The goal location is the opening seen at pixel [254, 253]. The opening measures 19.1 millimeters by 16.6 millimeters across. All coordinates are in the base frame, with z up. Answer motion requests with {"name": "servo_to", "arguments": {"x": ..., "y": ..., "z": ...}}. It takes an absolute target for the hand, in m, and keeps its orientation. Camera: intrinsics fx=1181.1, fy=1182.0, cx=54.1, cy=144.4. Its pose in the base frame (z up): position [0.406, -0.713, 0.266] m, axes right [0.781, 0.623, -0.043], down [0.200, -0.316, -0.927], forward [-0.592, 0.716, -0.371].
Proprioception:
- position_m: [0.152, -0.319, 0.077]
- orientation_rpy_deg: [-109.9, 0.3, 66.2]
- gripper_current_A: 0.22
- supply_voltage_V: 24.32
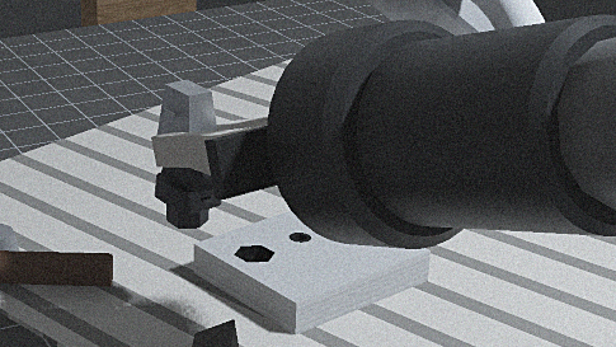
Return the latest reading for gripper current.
0.22 A
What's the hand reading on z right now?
0.077 m
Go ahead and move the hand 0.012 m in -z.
{"name": "servo_to", "arguments": {"x": 0.152, "y": -0.319, "z": 0.065}}
